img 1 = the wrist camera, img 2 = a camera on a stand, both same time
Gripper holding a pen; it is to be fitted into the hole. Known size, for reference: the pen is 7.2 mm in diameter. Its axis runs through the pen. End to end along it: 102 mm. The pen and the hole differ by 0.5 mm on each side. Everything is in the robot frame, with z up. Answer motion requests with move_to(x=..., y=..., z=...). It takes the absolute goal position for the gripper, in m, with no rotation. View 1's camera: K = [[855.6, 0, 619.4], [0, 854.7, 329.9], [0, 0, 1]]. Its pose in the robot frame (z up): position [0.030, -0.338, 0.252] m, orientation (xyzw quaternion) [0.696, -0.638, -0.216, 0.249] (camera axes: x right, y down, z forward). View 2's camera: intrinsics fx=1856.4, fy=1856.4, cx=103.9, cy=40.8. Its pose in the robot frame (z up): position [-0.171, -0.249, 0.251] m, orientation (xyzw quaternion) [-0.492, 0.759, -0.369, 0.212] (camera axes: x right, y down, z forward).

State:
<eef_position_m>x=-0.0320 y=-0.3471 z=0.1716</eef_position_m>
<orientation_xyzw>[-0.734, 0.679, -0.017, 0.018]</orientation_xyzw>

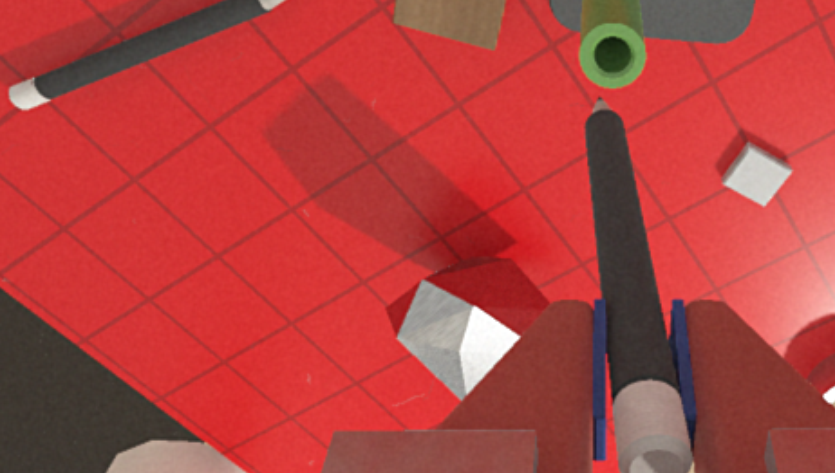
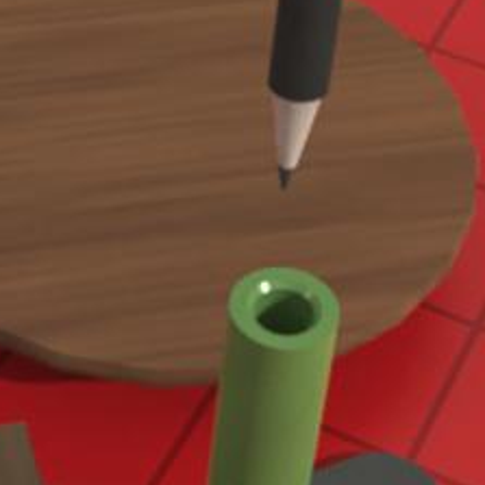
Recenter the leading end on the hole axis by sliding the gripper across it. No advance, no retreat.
move_to(x=-0.0320, y=-0.3498, z=0.1716)
